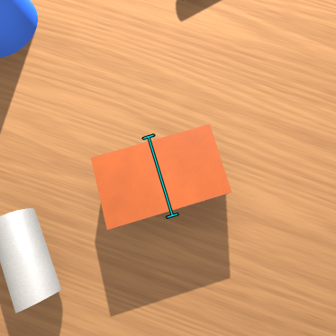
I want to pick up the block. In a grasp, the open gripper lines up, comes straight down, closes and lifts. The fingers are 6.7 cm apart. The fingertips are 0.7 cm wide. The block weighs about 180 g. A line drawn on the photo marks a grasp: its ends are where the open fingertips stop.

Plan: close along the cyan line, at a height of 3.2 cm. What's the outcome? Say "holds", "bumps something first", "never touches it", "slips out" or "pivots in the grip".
holds
